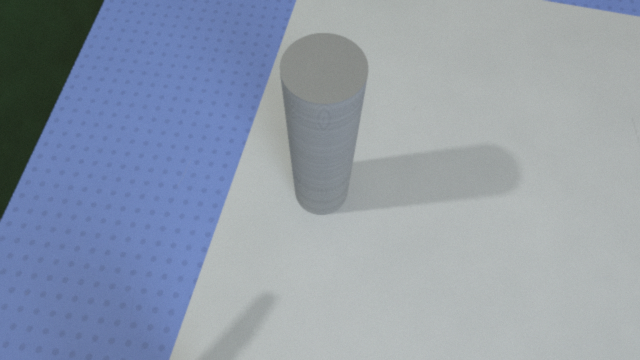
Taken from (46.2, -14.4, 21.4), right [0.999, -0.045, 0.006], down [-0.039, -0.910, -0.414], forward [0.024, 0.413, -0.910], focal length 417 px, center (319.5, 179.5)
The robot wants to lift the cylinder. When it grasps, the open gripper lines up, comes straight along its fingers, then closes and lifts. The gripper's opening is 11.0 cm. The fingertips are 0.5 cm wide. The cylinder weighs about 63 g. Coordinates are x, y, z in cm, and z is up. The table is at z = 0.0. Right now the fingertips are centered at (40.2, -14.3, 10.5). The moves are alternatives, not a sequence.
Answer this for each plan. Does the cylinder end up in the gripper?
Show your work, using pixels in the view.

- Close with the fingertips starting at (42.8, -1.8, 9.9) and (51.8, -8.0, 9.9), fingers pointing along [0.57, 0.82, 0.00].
Open fingertips: (211, 3) and (485, 140)
Their height above the table: 9.9 cm
Way in: clear.
The fingers overlap it by 2.1 cm from their tips.
Width at the pads: 2.9 cm
Once gripped, the pads press on it head-on.
Weight: about 63 g
Center of mass: (322, 144)
The pads can hold that.
Answer: Yes

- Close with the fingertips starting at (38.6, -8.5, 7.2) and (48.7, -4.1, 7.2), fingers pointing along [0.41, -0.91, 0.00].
Open fingertips: (102, 202) and (366, 92)
Their height above the table: 7.2 cm
Way in: clear.
The fingers overlap it by 1.1 cm from their tips.
They only catch its edge, so the first finger pushes it aside.
Answer: No

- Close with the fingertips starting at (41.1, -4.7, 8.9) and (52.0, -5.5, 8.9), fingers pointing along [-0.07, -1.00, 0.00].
Open fingertips: (166, 86) and (467, 94)
Their height above the table: 8.9 cm
Way in: clear.
The fingers overlap it by 1.3 cm from their tips.
Width at the pads: 2.8 cm
Once gripped, the pads press on it about 10° from head-on.
Weight: about 63 g
Center of mass: (322, 144)
The pads can hold that.
Answer: Yes
